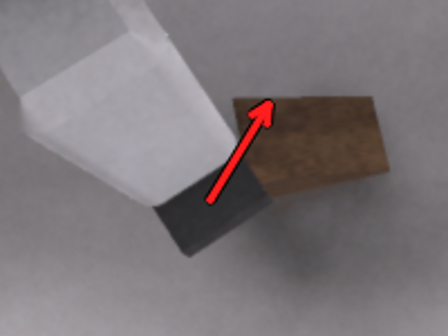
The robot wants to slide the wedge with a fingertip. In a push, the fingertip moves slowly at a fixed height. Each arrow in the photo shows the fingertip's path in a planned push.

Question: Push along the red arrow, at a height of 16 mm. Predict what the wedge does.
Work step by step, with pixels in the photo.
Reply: The push goes from (210, 200) to (268, 104).
In the photo, it goes mostly up.
The center of mass is at (298, 144). Projected to the push's height, it's at (296, 138).
The push's line passes left of the center of mass.
Pushing up, left of the center of mass, turns it clockwise.
Answer: It slides, and turns clockwise by about 20° (seen from above).
